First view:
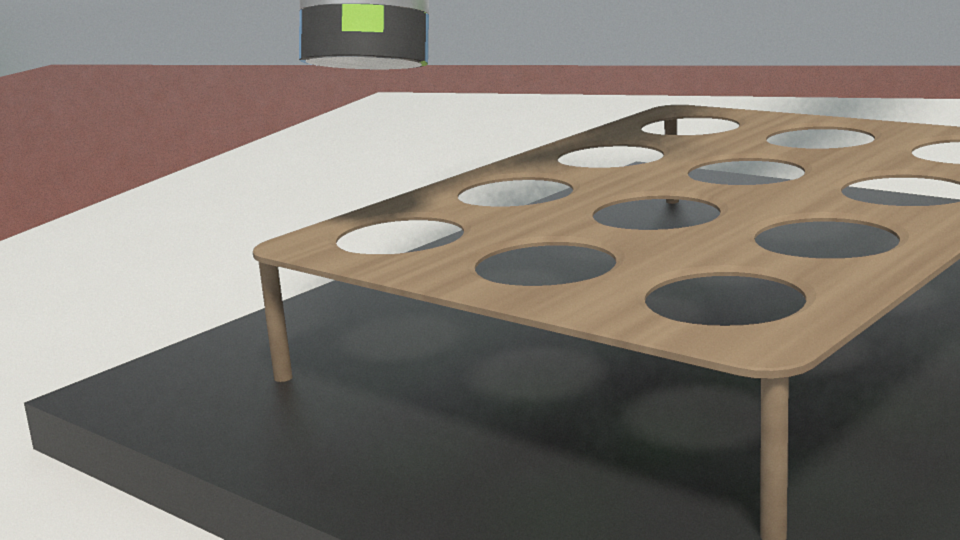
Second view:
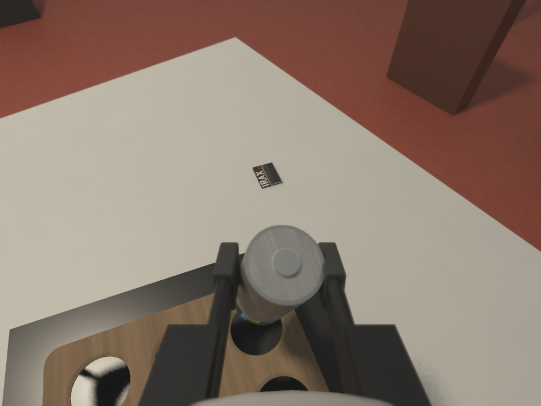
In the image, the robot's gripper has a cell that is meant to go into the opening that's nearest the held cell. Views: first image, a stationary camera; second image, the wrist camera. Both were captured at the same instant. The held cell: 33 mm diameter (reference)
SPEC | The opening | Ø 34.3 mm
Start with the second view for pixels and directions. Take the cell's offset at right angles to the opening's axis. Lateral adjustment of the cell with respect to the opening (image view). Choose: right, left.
Left
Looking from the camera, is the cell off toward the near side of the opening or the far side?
Far side
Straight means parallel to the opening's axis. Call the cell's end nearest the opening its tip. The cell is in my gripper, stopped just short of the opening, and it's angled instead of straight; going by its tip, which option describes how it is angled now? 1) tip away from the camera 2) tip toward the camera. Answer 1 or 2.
1
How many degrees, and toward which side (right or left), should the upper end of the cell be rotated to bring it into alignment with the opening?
9° to the left
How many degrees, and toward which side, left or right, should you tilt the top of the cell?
9 degrees, left
